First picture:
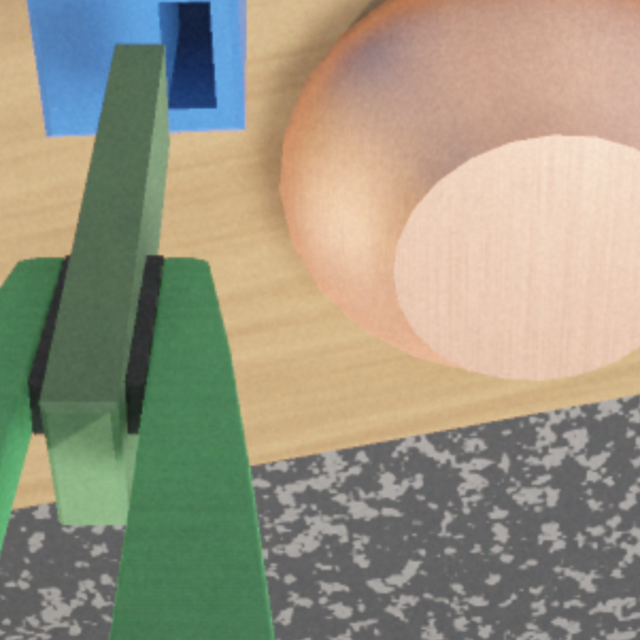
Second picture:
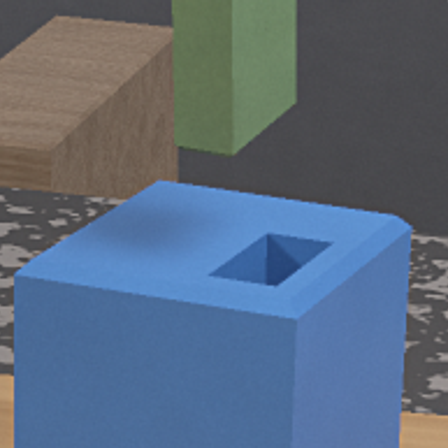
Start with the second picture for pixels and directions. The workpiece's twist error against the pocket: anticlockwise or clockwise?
The twist error is clockwise.
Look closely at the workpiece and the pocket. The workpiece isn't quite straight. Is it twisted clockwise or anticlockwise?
clockwise
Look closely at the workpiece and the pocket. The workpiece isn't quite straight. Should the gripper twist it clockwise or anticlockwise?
anticlockwise
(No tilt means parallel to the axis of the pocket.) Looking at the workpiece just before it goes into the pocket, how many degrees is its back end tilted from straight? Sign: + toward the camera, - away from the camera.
+6°
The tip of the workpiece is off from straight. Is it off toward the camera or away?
away
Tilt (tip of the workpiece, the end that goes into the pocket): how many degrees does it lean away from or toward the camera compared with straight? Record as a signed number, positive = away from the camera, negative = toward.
6°
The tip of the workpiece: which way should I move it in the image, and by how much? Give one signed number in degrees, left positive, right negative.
2°
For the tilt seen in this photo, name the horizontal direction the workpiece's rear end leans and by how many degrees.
Left, 2°
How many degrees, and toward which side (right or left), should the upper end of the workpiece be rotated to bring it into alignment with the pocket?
2° to the right
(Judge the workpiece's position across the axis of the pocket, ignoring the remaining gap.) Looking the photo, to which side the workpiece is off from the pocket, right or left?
Left
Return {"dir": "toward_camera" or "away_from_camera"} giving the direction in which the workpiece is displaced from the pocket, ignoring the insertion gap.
{"dir": "away_from_camera"}
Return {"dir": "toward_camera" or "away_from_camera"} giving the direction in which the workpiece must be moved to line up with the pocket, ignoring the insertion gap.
{"dir": "toward_camera"}
